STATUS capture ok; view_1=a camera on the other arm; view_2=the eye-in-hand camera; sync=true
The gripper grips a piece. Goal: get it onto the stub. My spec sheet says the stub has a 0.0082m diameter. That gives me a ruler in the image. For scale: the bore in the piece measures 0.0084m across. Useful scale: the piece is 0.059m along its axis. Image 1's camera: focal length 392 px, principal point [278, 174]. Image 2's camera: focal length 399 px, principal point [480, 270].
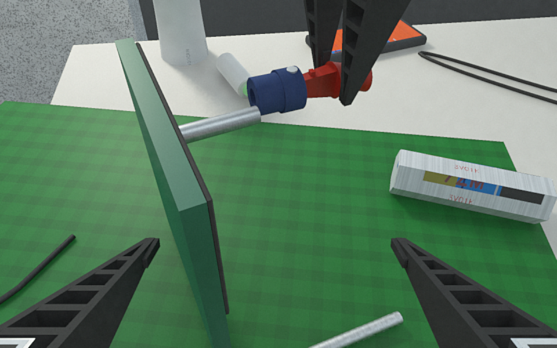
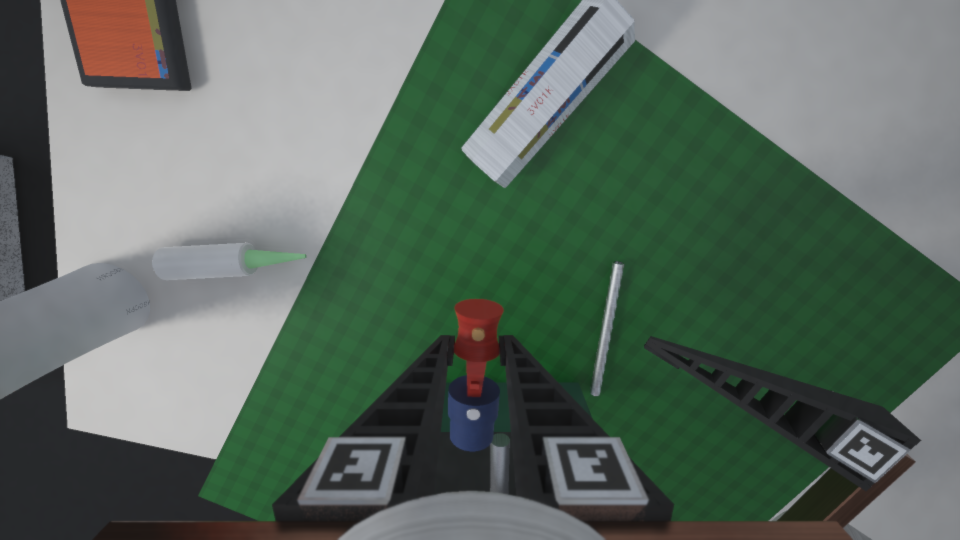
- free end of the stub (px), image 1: [257, 114]
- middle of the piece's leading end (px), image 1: [252, 97]
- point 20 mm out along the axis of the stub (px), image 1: [297, 104]
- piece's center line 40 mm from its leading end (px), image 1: [329, 80]
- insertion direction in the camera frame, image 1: [-0.90, 0.29, -0.31]
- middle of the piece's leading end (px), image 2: [471, 435]
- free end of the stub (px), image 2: [500, 440]
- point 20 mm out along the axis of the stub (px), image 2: [501, 400]
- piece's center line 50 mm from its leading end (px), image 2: [477, 329]
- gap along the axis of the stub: 3 mm
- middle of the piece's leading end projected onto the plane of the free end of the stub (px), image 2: [471, 441]
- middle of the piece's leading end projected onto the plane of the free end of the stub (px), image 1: [247, 98]

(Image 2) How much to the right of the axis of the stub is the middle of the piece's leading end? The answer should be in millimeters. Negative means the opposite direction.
-12
